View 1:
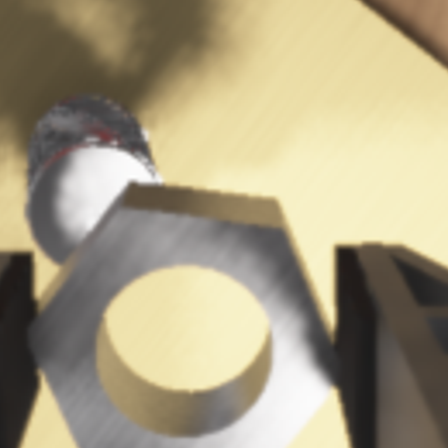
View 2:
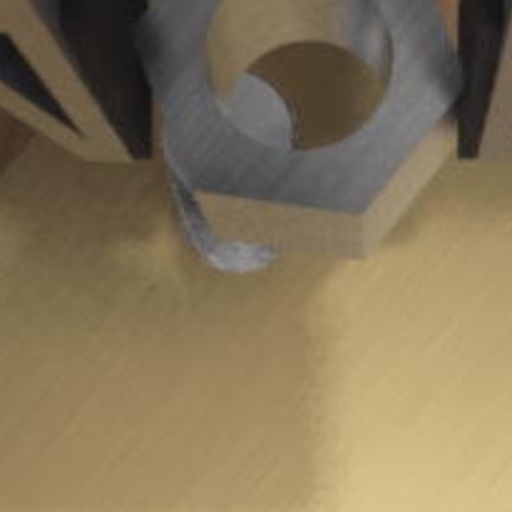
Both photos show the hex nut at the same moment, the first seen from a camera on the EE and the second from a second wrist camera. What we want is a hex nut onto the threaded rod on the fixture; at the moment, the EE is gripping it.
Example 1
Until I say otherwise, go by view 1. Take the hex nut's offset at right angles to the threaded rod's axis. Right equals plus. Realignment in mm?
-8.6 mm
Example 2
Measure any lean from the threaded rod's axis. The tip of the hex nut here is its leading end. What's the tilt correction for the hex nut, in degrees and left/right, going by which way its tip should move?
6° left
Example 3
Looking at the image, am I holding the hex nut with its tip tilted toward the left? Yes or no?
No
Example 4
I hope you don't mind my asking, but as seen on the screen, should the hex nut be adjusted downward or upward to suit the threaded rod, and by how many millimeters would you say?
Upward, 5.9 mm
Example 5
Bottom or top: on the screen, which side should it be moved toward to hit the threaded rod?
top
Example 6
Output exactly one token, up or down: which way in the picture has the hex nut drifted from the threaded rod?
down
